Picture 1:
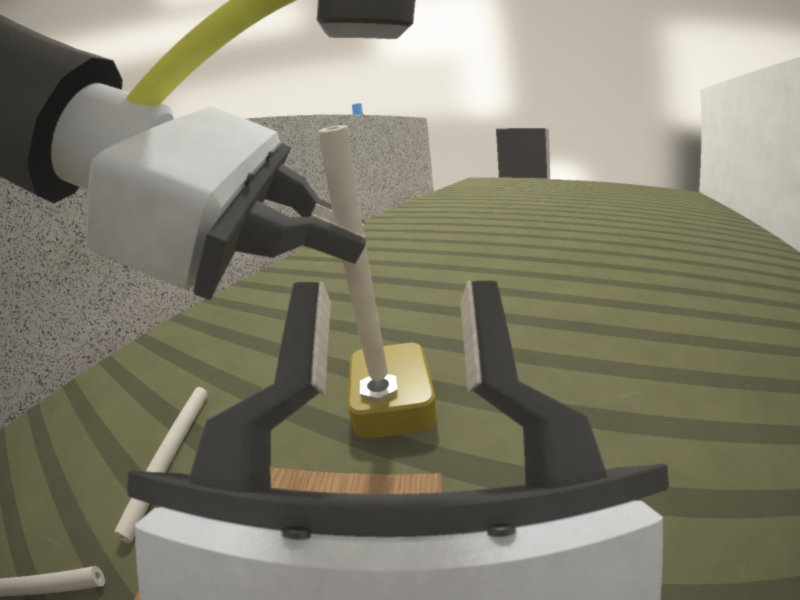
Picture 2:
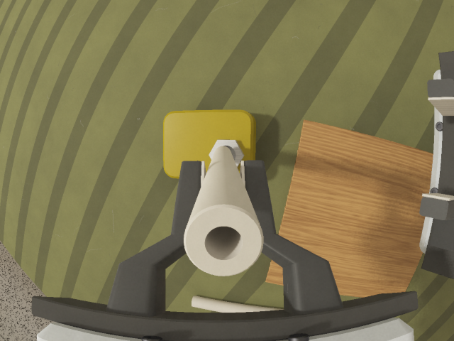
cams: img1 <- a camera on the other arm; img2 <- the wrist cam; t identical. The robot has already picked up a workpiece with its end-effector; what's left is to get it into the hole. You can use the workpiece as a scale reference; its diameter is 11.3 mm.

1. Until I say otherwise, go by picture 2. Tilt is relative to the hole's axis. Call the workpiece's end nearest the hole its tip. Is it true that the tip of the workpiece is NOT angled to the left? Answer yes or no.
no

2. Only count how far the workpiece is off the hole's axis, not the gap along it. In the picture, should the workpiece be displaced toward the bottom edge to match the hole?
Yes

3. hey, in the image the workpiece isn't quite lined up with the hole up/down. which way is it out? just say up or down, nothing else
up

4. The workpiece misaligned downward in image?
No
